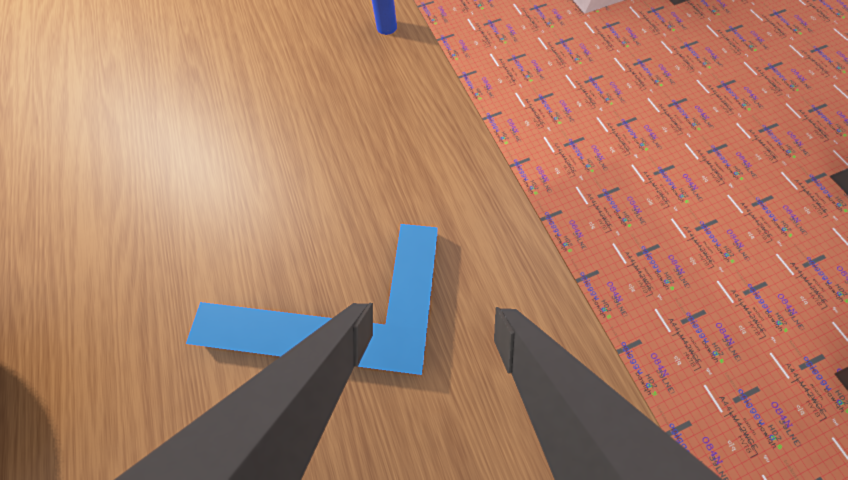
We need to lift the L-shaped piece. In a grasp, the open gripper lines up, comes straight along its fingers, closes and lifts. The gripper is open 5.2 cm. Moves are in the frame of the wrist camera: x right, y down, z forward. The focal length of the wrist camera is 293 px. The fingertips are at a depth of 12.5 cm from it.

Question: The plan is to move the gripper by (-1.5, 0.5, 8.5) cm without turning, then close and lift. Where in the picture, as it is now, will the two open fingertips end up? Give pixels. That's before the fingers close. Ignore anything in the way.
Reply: (372, 293) and (444, 296)

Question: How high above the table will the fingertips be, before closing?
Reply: 1.0 cm

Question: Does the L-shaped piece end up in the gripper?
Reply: Yes
